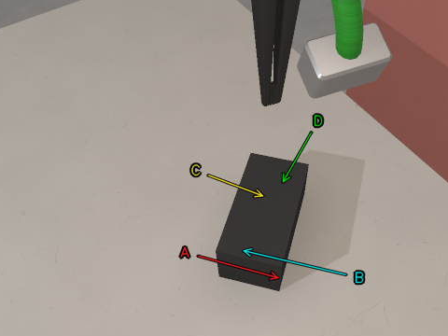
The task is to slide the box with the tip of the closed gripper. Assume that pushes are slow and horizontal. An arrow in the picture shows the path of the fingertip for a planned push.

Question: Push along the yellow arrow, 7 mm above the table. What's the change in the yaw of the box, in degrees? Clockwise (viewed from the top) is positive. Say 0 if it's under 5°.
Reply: 20
